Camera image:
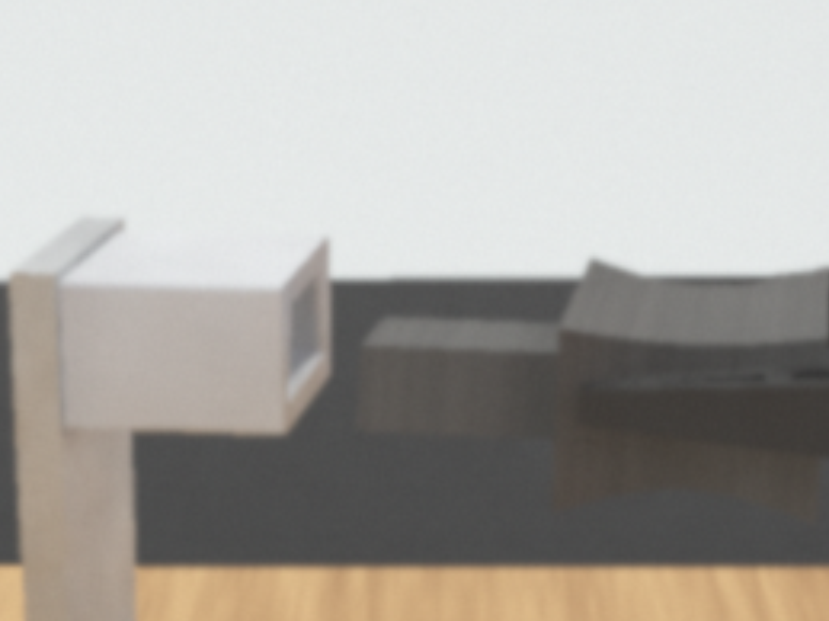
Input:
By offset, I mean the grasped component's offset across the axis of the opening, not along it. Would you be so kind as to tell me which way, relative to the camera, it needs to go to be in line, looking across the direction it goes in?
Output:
Away from the camera
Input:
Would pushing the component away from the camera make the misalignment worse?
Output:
No
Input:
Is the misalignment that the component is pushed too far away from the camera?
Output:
No
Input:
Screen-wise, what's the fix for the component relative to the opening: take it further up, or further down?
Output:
Take it further up on the screen.
